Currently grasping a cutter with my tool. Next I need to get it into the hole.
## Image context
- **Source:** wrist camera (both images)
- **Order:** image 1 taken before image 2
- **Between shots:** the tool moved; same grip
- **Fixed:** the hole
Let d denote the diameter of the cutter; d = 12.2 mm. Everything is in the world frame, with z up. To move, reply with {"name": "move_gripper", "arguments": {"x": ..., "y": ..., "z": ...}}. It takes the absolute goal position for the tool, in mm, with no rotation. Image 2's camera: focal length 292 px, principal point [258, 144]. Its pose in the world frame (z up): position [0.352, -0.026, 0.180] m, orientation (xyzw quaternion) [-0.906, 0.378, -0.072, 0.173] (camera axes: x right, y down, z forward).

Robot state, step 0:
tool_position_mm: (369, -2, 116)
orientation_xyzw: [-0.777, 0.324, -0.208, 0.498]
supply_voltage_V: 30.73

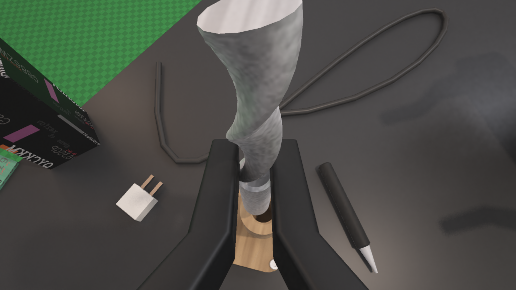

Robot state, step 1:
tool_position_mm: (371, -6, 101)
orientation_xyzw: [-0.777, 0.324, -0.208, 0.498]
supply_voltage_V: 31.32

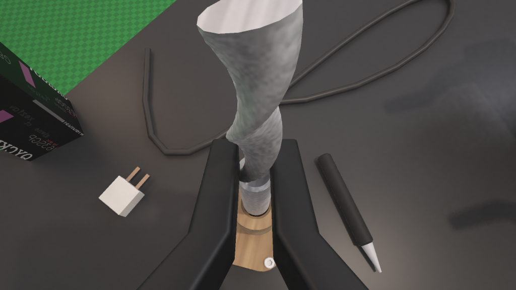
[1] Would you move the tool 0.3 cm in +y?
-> {"name": "move_gripper", "arguments": {"x": 371, "y": -3, "z": 101}}
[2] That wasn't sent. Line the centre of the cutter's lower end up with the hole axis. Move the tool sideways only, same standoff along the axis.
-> {"name": "move_gripper", "arguments": {"x": 371, "y": -6, "z": 101}}
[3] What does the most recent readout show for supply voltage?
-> 31.32 V
